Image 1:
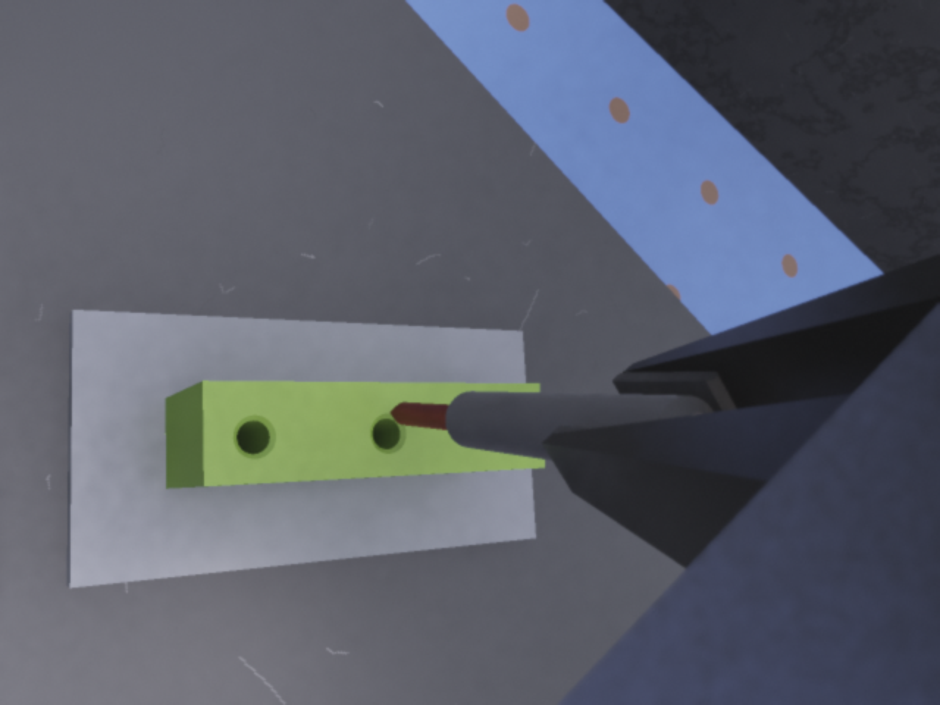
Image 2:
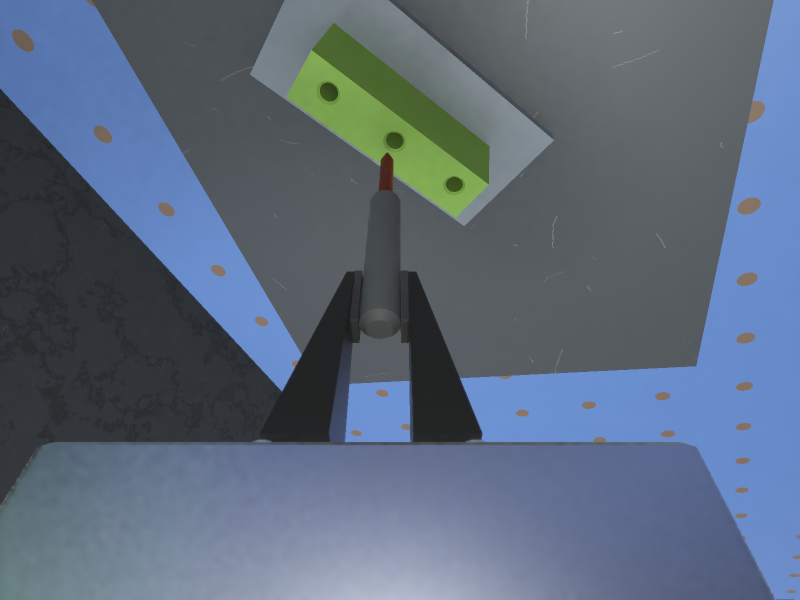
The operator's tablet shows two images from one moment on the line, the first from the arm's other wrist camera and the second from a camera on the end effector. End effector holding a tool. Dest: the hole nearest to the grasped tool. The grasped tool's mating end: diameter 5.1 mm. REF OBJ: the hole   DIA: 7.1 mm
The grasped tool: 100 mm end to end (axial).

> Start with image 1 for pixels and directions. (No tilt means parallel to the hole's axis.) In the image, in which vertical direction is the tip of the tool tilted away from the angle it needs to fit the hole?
Up
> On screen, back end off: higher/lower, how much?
Lower, 6.1°
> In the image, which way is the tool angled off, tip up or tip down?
Tip up
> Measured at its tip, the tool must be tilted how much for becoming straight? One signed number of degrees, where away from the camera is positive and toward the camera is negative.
-5.7°
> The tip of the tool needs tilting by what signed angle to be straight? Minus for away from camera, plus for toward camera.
+5.7°
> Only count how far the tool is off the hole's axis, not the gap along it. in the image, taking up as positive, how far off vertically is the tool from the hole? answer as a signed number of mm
+5 mm
